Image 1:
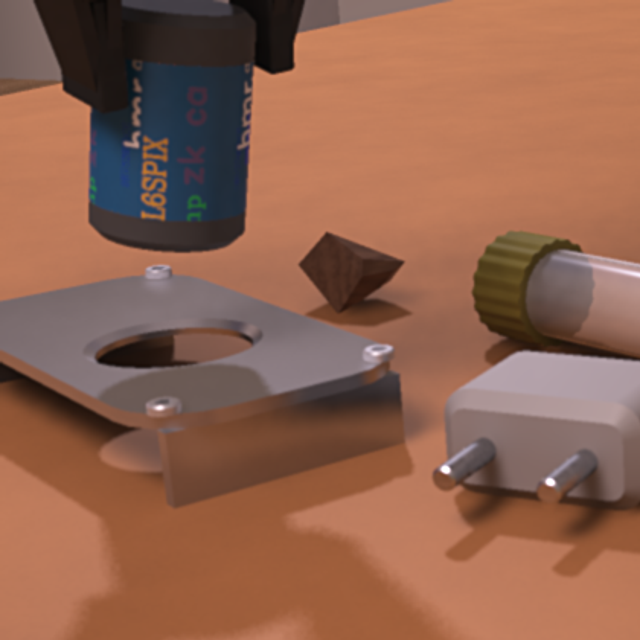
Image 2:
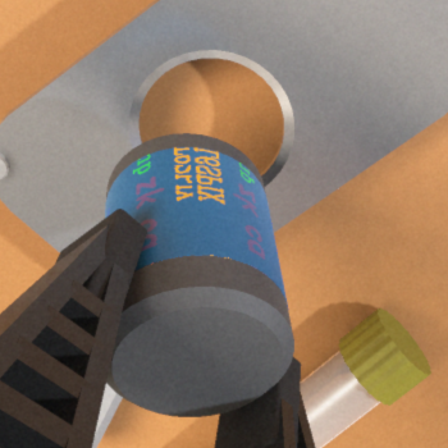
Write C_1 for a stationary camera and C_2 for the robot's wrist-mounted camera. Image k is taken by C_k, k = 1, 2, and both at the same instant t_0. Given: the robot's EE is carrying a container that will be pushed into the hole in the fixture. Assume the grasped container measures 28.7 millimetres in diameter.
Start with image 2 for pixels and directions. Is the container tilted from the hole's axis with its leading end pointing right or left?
Right
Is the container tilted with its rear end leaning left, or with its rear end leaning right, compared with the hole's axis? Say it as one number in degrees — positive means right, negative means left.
-2
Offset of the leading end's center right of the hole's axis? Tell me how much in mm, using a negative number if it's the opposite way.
-7.0
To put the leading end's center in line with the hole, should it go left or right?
Right
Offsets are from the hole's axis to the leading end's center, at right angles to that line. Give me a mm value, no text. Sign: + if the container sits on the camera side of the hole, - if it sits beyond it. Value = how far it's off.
-2.0
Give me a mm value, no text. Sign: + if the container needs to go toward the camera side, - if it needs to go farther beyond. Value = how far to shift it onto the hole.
2.0
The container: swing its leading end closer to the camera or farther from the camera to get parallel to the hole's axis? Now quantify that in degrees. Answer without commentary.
9° farther
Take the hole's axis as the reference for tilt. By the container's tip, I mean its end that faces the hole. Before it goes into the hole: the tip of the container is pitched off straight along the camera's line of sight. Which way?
Toward the lens
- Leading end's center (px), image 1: (167, 235)
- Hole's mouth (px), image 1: (173, 342)
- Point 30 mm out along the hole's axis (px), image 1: (155, 191)
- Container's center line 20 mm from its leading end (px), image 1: (170, 130)
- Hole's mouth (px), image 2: (214, 131)
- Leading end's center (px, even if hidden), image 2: (187, 193)
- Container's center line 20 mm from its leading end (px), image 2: (192, 264)
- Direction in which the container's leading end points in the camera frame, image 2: [-0.22, -0.69, 0.69]
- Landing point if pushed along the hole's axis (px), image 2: (182, 143)
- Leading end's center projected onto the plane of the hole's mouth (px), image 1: (181, 351)
